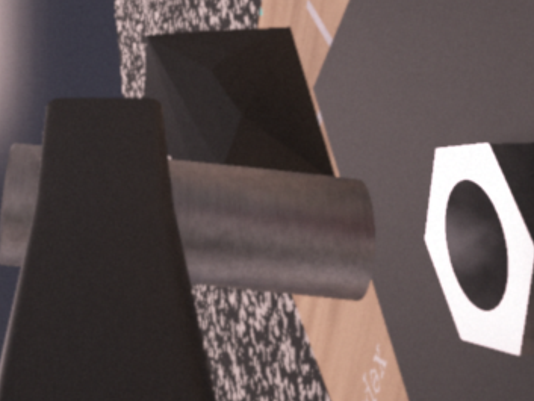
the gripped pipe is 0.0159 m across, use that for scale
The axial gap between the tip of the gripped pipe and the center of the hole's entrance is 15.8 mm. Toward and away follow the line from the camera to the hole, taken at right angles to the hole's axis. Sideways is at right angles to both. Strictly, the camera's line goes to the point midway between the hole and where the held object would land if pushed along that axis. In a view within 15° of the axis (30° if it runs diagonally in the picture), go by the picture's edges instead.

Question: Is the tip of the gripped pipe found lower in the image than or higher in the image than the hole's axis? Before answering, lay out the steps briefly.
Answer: Tip at (357, 238), hole at (474, 243)
Gap along the axis ≈ 15.8 mm
Pushed straight in, it lands at (463, 234)
Its miss has a component of 9.4 px up in the image
Scale that way ≈ 7.77 px/mm
Offset = 9.4 / 7.77 = 1.2 mm
So: Higher

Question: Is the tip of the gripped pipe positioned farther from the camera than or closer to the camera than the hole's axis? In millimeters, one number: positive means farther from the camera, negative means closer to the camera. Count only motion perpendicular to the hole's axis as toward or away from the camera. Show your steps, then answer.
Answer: Tip at (357, 238), hole at (474, 243)
Gap along the axis ≈ 15.8 mm
Pushed straight in, it lands at (463, 234)
Its miss has a component of 9.1 px farther from the camera
Scale that way ≈ 3.5 px/mm
Offset = 9.1 / 3.5 = 2.6 mm
So: 2.6

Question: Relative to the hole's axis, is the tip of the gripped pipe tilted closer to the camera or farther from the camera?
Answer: Closer

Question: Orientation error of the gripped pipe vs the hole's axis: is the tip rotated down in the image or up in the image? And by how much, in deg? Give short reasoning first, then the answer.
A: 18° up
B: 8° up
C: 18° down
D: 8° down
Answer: Tip at (357, 238)
30 mm back along its center line: (141, 216)
If it were straight, that would be at (143, 247)
The difference has a component of 31.0 px up in the image
At about 7.84 px/mm, that's 31.0 / 7.84 = 4.0 mm
Its back end leans asin(4.0 / 30) = 8° that way, so its tip points down in the image
So: D
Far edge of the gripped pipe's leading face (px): (340, 240)
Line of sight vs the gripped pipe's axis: 73°
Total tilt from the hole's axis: 9°
